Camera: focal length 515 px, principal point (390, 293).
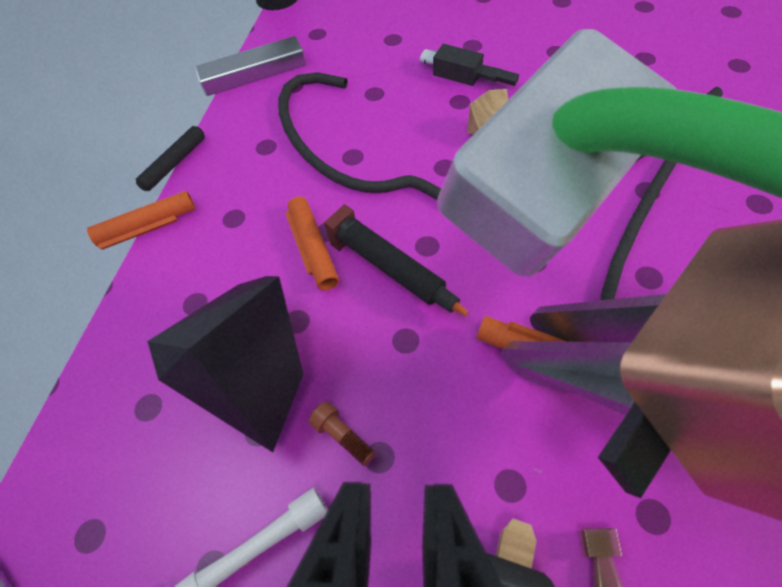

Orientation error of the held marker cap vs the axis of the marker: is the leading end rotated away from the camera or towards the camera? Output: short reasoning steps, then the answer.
If it were straight, the held marker cap would be seen about 78° from end-on
It's seen about 88° from end-on
Its back end leans 88 - 78 = 10° away from the camera, so its leading end points towards the camera
Answer: Towards
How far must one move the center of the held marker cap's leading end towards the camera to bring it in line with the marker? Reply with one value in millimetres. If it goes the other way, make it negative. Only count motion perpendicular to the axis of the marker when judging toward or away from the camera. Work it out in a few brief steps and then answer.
Leading end at (480, 326), marker at (467, 314)
Gap along the axis ≈ 8.0 mm
Pushed straight on, it lands at (465, 316)
Its miss has a component of 0.6 px away from the camera
Scale that way ≈ 0.53 px/mm
Offset = 0.6 / 0.53 = 1.1 mm
Answer: 1.1
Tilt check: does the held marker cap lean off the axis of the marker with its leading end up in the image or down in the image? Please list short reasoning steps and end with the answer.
Leading end at (480, 326)
10 mm back along its center line: (501, 335)
If it were straight, that would be at (498, 340)
The difference has a component of 5.9 px up in the image
At about 2.28 px/mm, that's 5.9 / 2.28 = 2.6 mm
Its back end leans asin(2.6 / 10) = 15° that way, so its leading end points down in the image
Answer: Down
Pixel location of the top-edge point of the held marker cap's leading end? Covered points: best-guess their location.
(484, 315)
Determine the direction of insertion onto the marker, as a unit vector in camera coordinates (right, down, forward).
[-0.75, -0.55, 0.37]
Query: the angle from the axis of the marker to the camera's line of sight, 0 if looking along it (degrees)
76°
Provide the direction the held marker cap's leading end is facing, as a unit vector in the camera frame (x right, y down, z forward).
[-0.92, -0.34, 0.21]
